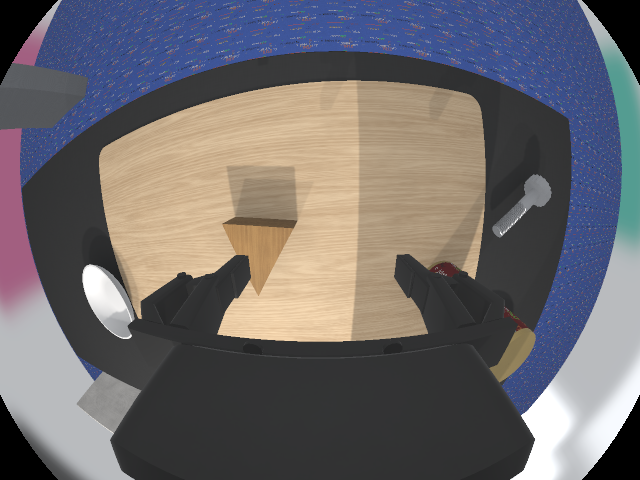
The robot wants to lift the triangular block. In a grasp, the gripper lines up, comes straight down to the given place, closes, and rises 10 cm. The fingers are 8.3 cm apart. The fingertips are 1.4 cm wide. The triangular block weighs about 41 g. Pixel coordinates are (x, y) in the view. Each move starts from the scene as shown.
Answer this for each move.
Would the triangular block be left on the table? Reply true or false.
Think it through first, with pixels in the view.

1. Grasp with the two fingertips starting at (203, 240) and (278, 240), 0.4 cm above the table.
Way in: a finger hits the triangular block at (273, 241).
Answer: true

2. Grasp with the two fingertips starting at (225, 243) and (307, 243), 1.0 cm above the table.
Way in: clear.
The fingers overlap it by 2.2 cm from their tips.
Width at the pads: 4.8 cm
Once gripped, the pads press on it about 25° from head-on.
Weight: about 41 g
Center of mass: (261, 245), 0.1 cm horizontally from the middle of where it's gripped
The pads can hold that.
Answer: false

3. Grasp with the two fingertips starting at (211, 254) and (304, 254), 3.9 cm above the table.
Way in: clear.
Between the pads: nothing. They close 0.8 cm short of it.
Answer: true
